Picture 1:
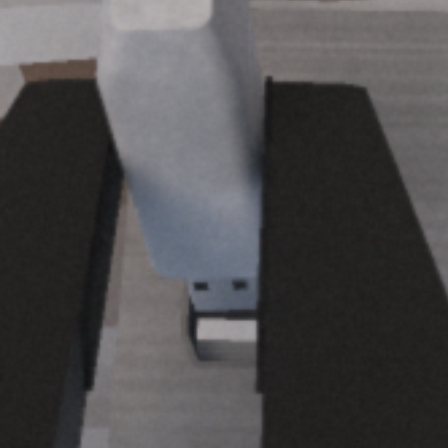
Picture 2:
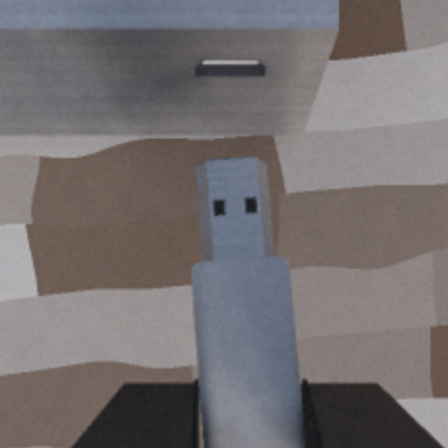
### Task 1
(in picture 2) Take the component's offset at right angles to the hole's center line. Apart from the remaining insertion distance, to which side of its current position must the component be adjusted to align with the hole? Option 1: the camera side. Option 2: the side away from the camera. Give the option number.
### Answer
2
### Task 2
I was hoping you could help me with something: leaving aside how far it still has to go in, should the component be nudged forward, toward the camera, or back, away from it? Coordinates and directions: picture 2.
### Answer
back
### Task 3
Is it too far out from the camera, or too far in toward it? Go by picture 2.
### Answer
Too far in toward the camera, 0.9 mm.
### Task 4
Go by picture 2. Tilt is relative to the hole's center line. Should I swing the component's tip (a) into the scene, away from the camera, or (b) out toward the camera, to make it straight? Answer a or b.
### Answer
b
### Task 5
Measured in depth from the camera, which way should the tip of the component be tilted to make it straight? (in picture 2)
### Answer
Toward the camera
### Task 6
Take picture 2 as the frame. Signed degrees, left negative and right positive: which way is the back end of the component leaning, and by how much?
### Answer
+4°
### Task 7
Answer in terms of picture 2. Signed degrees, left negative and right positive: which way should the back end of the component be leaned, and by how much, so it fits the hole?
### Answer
-4°
